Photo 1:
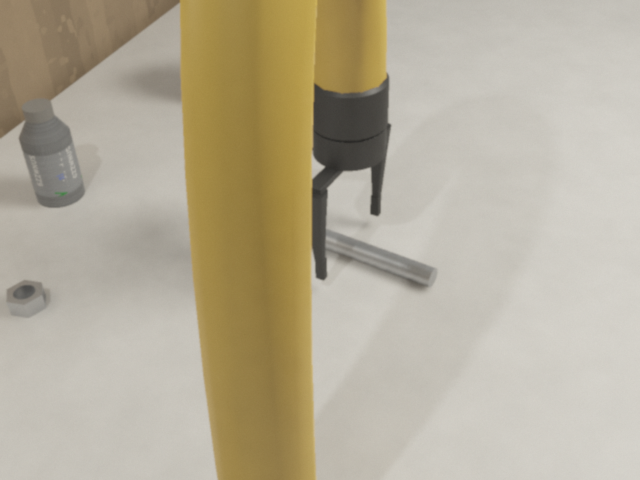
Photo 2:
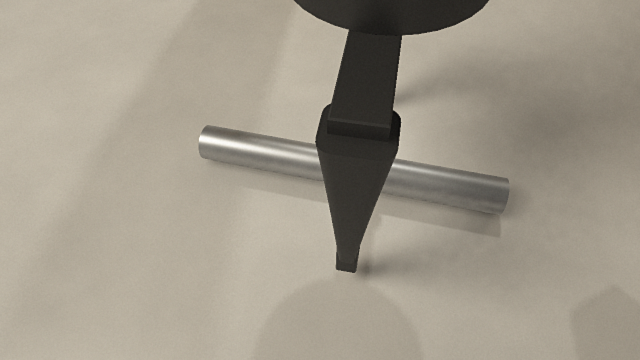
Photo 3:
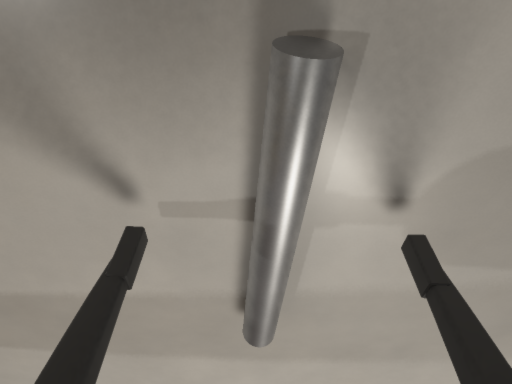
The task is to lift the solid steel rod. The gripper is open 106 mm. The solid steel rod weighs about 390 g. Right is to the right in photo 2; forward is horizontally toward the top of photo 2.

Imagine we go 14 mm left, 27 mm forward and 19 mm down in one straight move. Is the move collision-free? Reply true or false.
false
